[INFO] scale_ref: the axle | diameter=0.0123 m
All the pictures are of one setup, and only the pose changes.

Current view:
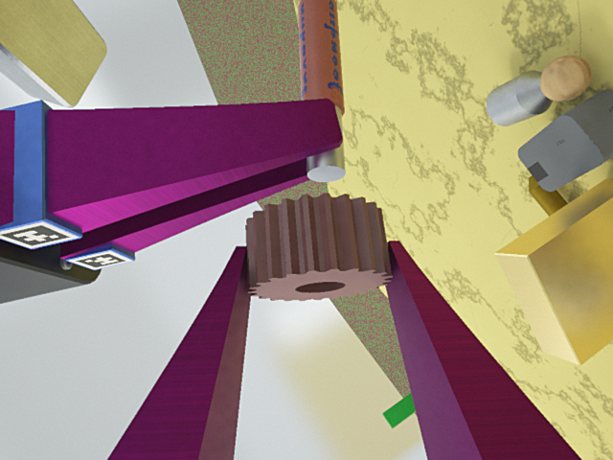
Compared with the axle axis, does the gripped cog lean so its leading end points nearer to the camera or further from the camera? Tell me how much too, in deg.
Further, 3°
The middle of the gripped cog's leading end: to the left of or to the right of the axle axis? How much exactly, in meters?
Left, 0.0046 m

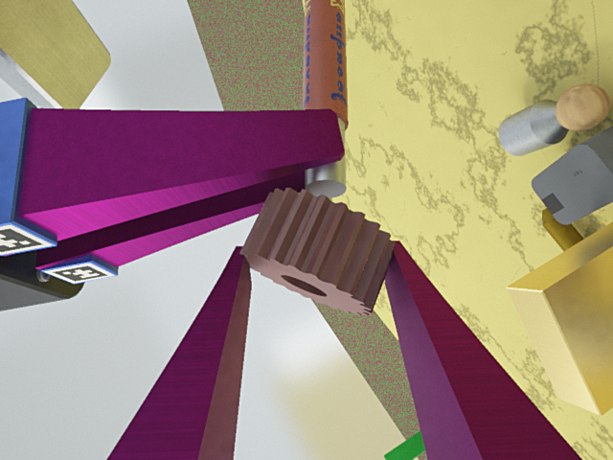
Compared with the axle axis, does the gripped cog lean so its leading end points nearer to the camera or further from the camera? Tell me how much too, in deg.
Nearer, 2°
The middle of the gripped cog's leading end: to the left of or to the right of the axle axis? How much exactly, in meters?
Right, 0.0013 m

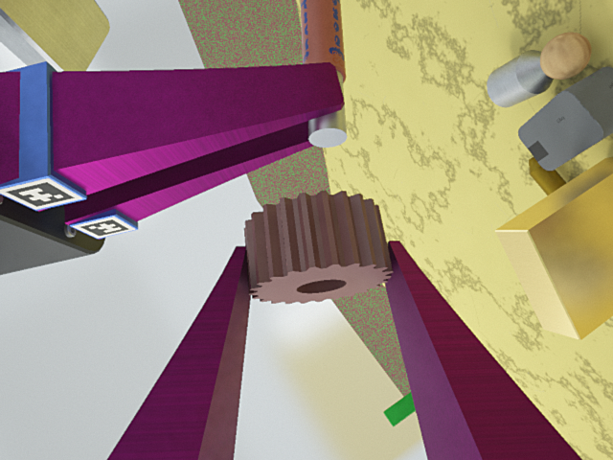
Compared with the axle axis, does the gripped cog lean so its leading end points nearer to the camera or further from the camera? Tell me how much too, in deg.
Further, 5°
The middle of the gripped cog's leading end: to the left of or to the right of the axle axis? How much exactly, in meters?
Left, 0.0062 m

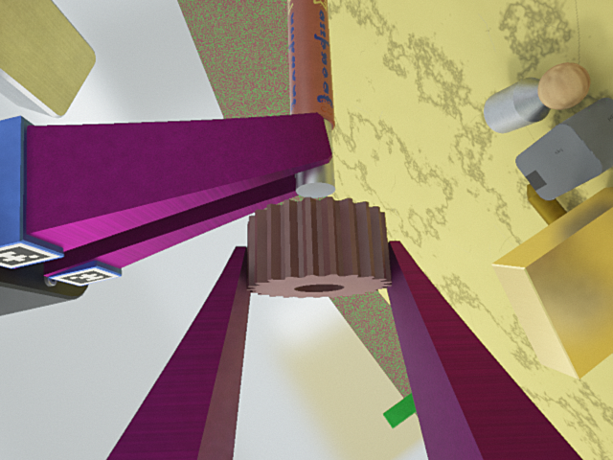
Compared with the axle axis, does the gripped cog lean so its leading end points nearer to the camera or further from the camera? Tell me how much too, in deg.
0°
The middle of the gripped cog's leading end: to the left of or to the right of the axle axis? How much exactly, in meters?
Left, 0.0002 m

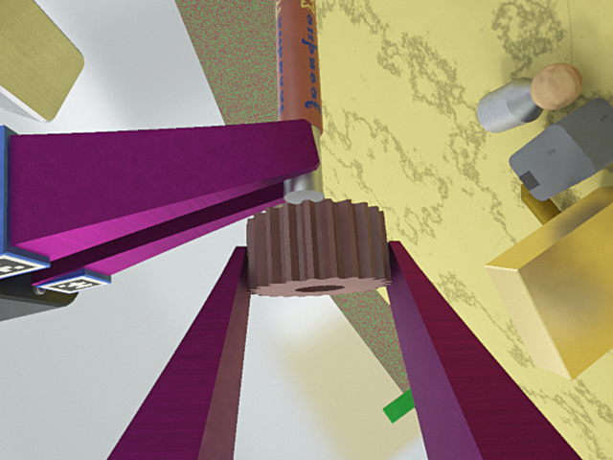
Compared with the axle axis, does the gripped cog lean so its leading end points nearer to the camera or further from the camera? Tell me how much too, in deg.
Nearer, 1°
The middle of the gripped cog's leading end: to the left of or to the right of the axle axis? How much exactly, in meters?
Right, 0.0031 m

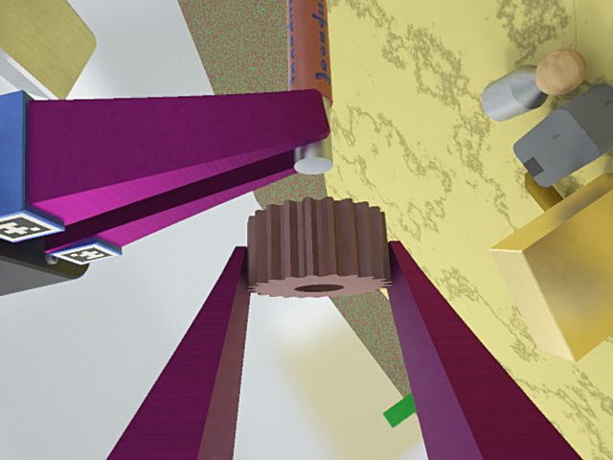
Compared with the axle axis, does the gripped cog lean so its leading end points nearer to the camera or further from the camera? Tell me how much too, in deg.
0°
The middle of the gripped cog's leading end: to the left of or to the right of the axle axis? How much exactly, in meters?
0.0000 m

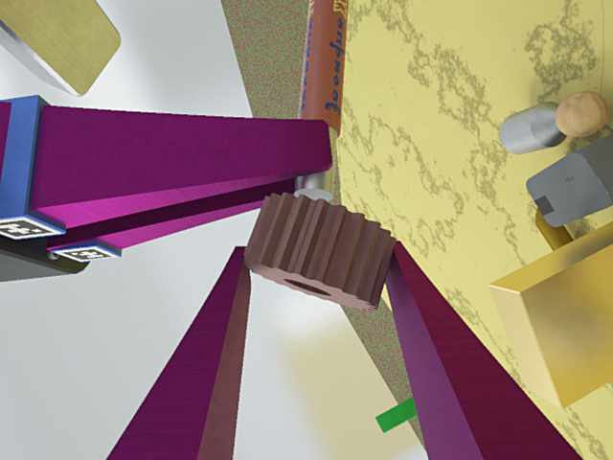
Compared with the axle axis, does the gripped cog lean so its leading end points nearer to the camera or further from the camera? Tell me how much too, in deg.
Nearer, 1°
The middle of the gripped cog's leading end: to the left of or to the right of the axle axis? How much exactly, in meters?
Right, 0.0053 m

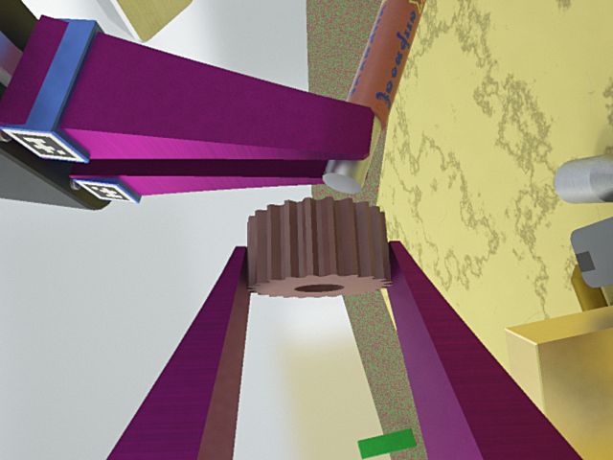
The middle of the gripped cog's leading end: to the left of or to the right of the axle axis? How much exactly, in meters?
Left, 0.0035 m
